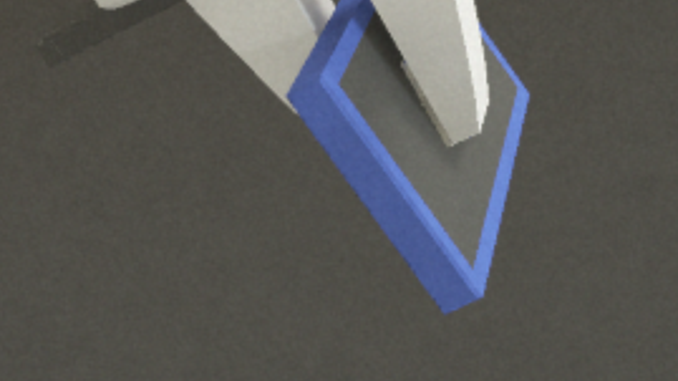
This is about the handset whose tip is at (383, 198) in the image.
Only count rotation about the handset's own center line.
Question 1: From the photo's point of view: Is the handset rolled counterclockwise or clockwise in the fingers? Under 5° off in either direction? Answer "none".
counterclockwise
